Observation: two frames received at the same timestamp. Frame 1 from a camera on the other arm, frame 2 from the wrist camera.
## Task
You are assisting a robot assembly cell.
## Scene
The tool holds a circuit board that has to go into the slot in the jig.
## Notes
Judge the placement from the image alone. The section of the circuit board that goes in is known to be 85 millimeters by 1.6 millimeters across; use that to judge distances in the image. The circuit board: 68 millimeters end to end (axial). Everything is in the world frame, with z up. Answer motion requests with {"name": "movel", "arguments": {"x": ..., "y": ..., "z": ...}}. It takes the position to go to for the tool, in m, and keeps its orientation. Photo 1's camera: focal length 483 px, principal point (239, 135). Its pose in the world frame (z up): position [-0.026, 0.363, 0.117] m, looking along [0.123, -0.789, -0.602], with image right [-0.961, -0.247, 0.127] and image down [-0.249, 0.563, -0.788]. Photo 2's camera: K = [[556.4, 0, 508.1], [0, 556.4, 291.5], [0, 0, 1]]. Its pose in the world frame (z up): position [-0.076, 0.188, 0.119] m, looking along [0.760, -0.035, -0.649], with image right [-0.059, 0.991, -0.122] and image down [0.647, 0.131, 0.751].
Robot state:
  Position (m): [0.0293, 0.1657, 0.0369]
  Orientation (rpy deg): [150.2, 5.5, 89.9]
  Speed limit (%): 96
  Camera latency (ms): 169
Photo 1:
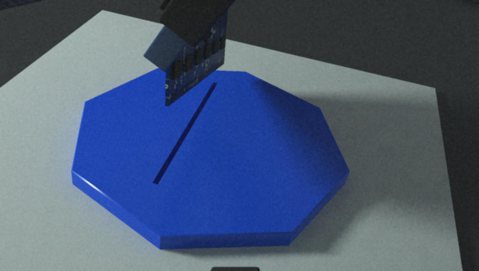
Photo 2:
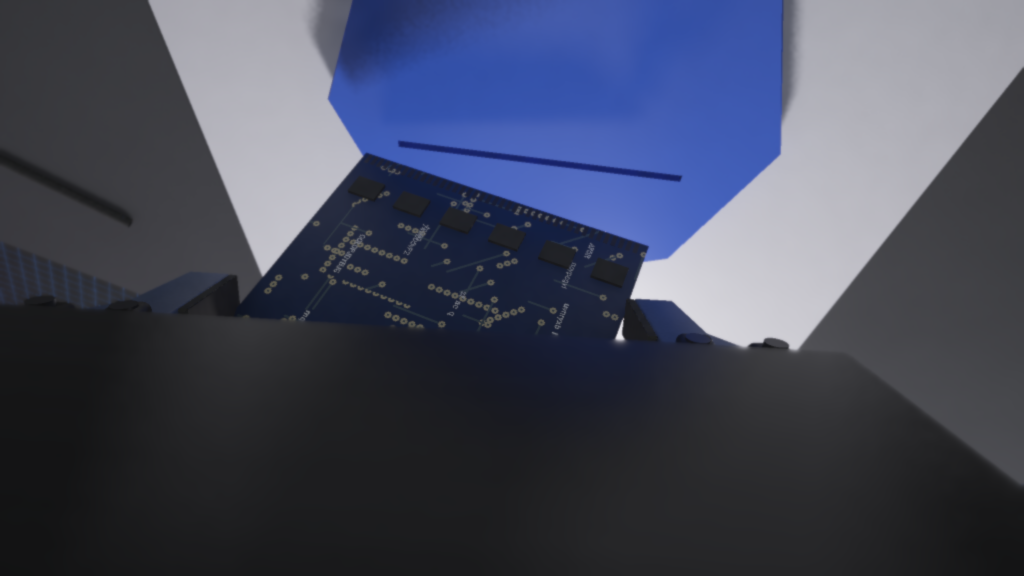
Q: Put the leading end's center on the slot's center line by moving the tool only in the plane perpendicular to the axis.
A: {"name": "movel", "arguments": {"x": 0.0297, "y": 0.1747, "z": 0.0369}}
